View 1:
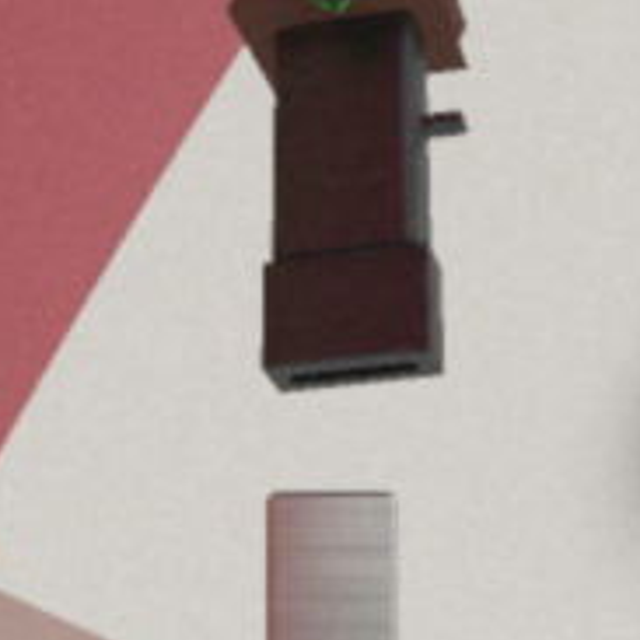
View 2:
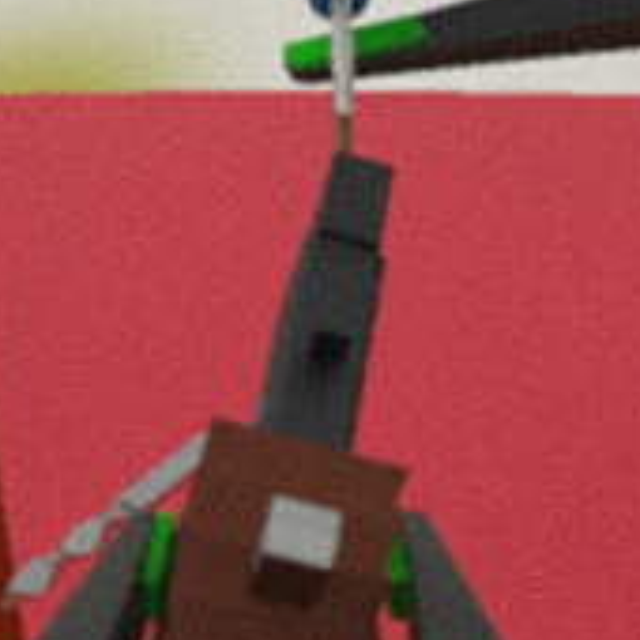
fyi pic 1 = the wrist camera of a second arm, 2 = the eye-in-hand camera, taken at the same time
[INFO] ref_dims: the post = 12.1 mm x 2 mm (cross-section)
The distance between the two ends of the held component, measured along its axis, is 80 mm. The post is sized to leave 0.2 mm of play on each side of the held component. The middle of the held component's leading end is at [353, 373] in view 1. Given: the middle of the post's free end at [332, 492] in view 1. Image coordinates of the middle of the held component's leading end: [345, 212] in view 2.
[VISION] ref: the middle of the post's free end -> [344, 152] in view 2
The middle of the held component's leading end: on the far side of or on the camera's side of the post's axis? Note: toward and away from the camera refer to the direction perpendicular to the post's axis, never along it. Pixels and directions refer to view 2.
camera's side
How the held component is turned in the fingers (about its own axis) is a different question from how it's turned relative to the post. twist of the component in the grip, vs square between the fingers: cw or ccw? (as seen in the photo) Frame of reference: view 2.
cw
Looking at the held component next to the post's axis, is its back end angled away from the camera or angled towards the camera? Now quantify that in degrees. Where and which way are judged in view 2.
0°
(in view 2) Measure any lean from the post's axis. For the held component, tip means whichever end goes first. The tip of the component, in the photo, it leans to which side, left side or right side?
right
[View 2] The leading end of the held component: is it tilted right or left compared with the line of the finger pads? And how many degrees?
right, 9°
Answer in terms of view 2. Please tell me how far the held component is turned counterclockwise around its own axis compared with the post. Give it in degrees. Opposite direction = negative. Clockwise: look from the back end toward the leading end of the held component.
-14
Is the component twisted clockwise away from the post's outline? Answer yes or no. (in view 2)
Yes
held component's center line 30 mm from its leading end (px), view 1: [351, 102]
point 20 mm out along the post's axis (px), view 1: [333, 285]
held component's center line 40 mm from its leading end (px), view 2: [280, 534]
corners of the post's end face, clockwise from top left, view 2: [339, 113], [349, 112], [349, 190], [339, 190]
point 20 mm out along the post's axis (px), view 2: [348, 287]
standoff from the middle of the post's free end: 11.4 mm
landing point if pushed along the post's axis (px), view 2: [343, 138]
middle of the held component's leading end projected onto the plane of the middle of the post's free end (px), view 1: [353, 492]
